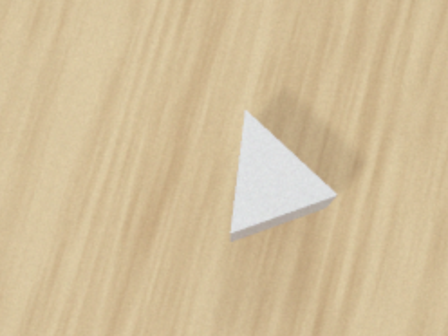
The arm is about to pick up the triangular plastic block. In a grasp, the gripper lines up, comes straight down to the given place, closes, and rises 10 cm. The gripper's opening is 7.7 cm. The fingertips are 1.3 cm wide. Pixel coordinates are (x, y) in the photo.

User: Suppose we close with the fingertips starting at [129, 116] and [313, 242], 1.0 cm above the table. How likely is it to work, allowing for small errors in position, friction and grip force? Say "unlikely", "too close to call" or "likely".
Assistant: too close to call
